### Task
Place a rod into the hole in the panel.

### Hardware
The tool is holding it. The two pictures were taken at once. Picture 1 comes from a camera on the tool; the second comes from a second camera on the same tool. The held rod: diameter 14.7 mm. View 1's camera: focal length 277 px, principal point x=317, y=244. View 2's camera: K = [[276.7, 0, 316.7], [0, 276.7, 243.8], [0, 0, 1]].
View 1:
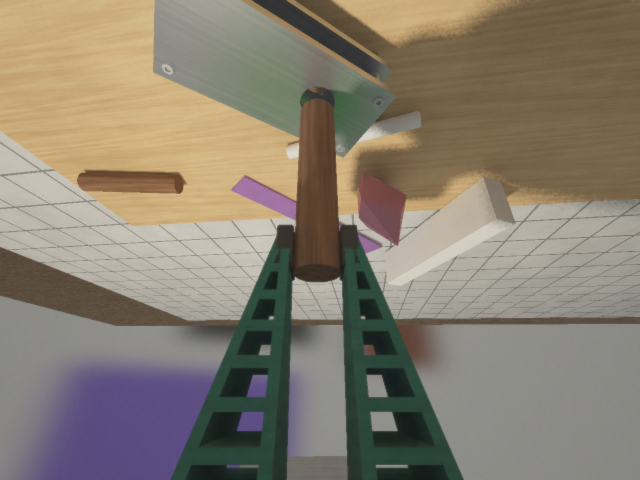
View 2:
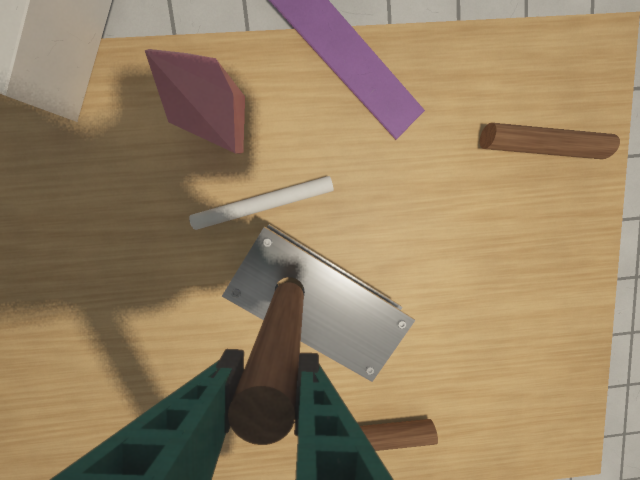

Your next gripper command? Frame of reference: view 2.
It's lined up and straight, so slide it straight in.
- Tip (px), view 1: x=317, y=114
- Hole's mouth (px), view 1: x=317, y=103
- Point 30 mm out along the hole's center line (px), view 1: x=315, y=152
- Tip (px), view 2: x=288, y=296
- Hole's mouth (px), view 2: x=289, y=292
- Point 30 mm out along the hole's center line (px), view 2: x=286, y=315
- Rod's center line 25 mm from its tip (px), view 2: x=283, y=318
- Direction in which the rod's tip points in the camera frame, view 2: [-0.02, -0.16, 0.99]
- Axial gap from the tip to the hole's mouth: 7.5 mm
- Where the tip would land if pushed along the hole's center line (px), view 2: x=289, y=292
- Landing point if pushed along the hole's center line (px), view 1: x=317, y=103
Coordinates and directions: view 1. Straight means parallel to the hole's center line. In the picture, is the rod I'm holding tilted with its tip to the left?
Yes
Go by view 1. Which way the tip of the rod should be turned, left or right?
It should be turned to the right.
